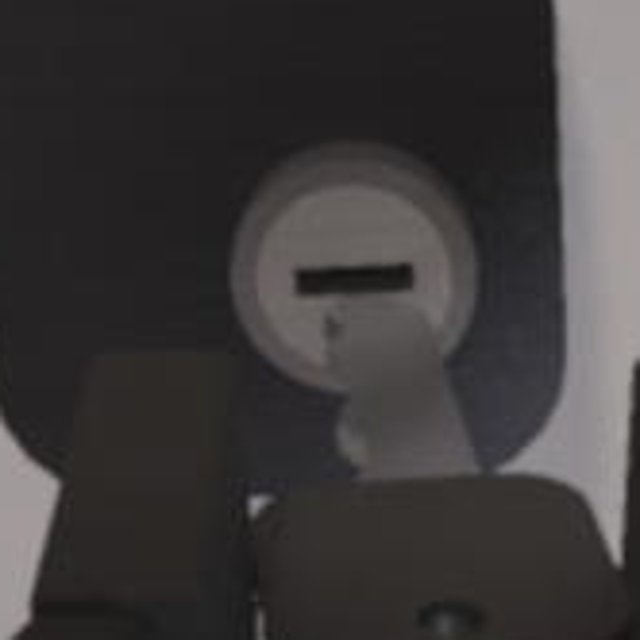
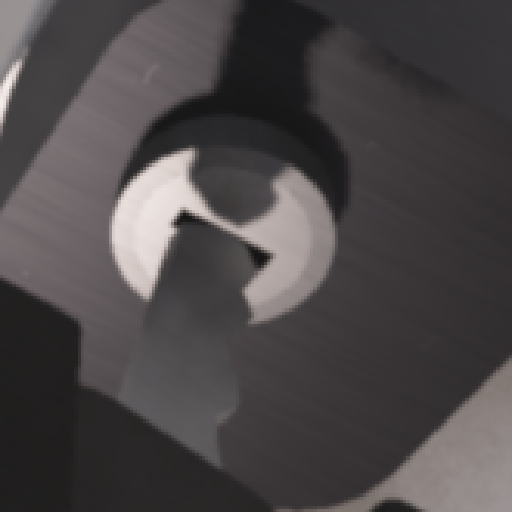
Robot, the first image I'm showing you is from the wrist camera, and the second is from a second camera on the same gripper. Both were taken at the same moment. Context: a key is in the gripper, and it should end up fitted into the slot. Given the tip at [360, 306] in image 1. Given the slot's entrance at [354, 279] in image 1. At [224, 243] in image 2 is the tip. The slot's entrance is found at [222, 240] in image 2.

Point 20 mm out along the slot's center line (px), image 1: [344, 379]
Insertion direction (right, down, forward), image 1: [-0.04, -0.47, 0.88]
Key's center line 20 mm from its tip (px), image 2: [190, 375]
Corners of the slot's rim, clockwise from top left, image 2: [182, 206], [275, 254], [260, 272], [168, 225]
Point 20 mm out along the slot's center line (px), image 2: [210, 397]
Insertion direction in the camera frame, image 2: [0.12, -0.63, 0.76]
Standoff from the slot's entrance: 2.4 mm
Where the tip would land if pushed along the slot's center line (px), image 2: [225, 227]
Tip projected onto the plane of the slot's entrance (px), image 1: [361, 295]
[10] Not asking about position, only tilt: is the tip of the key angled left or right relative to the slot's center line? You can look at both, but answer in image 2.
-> Right
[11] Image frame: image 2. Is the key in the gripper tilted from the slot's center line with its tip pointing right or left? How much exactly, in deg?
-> 5° right
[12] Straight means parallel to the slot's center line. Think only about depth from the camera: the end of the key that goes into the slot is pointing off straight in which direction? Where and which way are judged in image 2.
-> Away from the camera
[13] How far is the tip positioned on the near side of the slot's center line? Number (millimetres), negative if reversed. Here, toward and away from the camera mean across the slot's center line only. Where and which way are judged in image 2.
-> 1.4
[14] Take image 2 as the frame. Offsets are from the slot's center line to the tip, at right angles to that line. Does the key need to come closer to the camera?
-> No.
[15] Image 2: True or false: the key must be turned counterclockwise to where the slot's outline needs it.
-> True
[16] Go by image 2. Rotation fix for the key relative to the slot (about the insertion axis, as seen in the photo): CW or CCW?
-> CCW
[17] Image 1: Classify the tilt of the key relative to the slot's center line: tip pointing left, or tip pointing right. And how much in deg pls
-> 8° left
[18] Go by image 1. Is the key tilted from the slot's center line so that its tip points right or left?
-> Left
